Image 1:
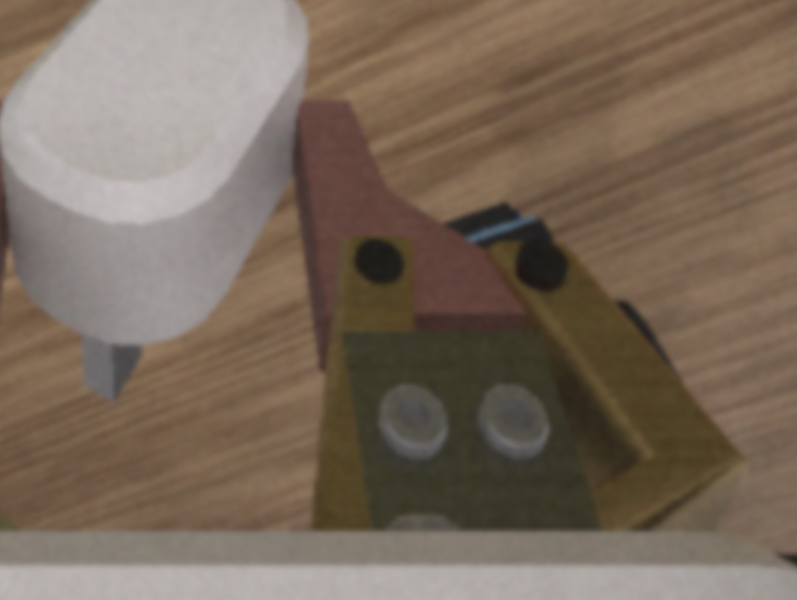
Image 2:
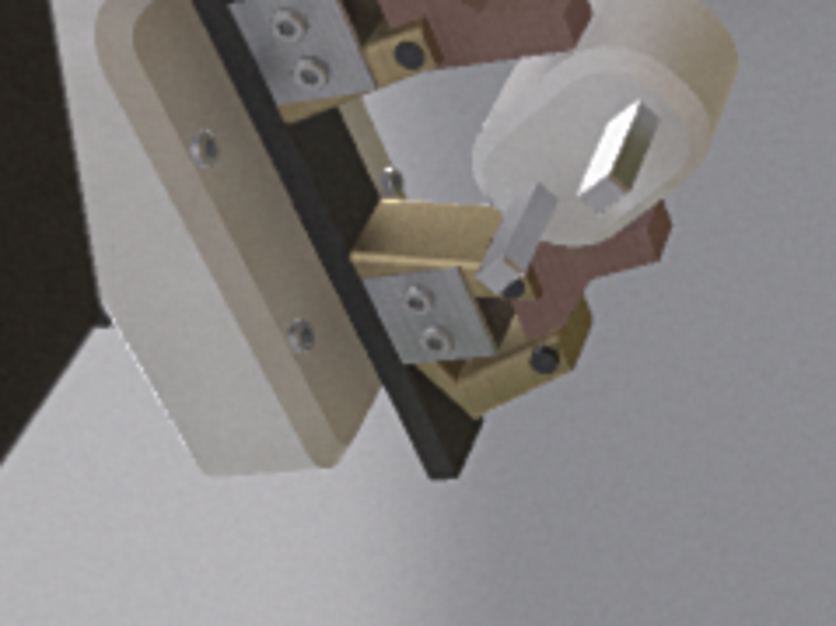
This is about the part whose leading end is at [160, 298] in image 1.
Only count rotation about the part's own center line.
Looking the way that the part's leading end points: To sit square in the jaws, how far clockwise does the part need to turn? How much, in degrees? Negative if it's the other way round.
-30
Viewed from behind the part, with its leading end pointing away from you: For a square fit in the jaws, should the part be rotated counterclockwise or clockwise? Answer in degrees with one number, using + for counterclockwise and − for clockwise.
30
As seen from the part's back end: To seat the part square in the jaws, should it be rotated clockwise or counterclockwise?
Counterclockwise
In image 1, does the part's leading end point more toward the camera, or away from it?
Away
